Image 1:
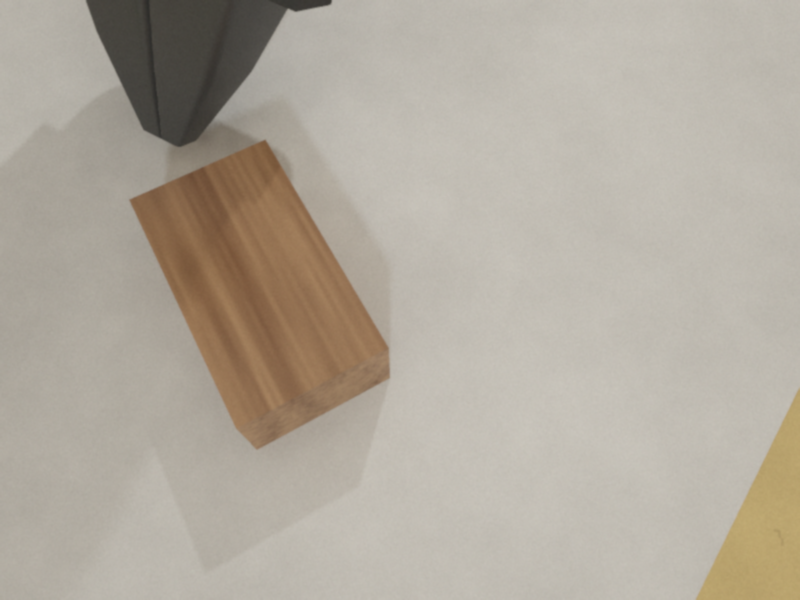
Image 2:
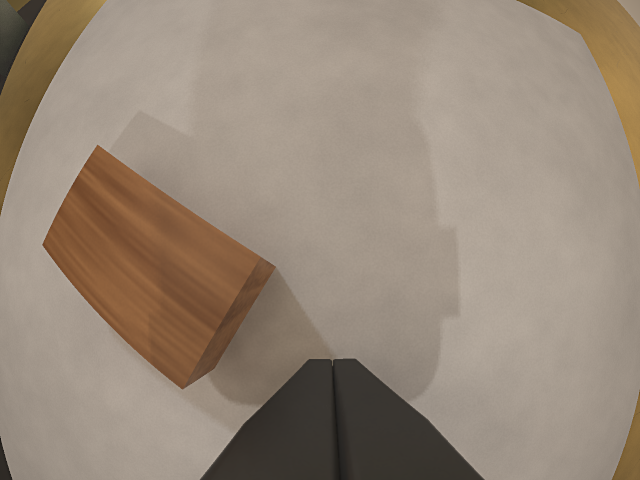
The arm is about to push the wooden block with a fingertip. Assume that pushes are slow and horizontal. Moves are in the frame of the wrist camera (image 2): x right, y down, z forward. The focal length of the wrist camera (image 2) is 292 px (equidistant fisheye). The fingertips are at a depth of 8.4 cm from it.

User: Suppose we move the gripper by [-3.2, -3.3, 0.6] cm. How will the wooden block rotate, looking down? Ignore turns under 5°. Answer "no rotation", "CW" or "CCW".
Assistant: CCW
